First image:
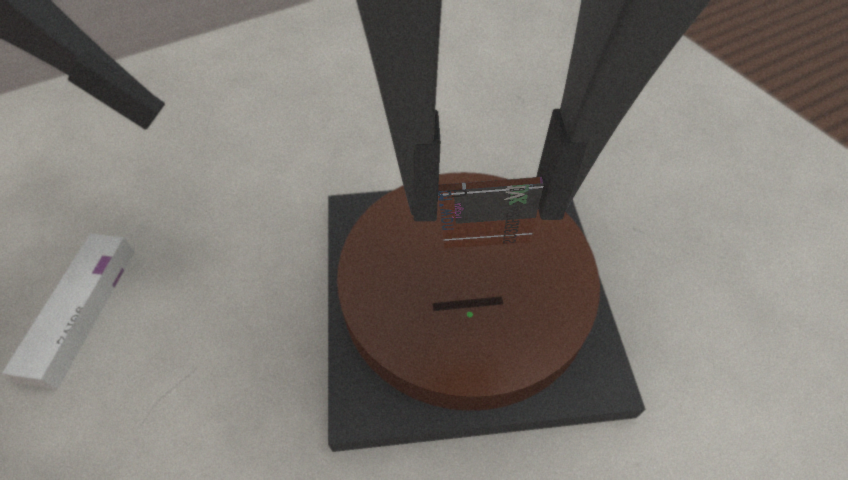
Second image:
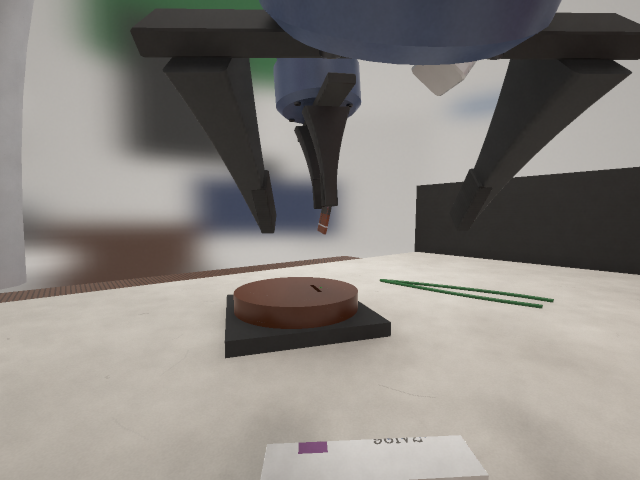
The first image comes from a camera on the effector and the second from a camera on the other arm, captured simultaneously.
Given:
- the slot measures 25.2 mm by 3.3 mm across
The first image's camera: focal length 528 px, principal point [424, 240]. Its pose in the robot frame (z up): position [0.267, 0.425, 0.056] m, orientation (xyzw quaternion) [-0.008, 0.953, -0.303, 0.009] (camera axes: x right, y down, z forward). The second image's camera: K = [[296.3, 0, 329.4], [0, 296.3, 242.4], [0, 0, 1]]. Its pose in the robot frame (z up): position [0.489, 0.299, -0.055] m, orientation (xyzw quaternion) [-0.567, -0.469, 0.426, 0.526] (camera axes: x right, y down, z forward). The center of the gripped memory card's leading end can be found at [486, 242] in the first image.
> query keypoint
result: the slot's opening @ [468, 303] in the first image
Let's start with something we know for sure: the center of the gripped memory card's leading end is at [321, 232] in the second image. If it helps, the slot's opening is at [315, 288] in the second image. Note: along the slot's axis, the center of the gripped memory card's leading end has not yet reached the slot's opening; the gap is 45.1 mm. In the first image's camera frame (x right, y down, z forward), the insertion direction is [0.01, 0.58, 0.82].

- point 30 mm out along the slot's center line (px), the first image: [473, 257]
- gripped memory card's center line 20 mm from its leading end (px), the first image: [488, 208]
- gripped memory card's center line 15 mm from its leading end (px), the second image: [325, 214]
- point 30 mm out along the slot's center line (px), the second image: [315, 251]
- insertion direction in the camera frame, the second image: [-0.01, 1.00, 0.08]
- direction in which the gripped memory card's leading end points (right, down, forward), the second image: [-0.20, 0.97, 0.11]
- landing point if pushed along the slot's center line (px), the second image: [321, 287]
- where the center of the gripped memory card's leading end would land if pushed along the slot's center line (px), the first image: [475, 315]

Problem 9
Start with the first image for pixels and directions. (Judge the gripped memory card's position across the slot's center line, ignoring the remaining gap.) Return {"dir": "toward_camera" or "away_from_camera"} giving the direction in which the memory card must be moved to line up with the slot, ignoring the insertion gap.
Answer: {"dir": "away_from_camera"}

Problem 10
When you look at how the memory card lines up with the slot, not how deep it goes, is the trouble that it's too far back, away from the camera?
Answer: No

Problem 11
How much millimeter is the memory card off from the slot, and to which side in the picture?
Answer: 3 mm to the right

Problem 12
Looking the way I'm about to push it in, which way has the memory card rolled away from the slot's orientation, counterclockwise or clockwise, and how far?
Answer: Clockwise, 4°.

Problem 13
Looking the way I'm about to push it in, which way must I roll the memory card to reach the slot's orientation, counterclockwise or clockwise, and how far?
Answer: Counterclockwise, 4°.

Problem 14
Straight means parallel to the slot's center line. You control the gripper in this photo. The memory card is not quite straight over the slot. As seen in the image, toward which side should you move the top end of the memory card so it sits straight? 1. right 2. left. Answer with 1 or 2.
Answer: 1

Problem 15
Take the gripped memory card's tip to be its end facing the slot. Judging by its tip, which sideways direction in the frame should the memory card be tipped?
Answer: Left

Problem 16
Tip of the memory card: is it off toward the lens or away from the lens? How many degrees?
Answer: Away from the lens, 11°

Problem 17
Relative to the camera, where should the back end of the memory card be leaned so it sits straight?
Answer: Away from the camera
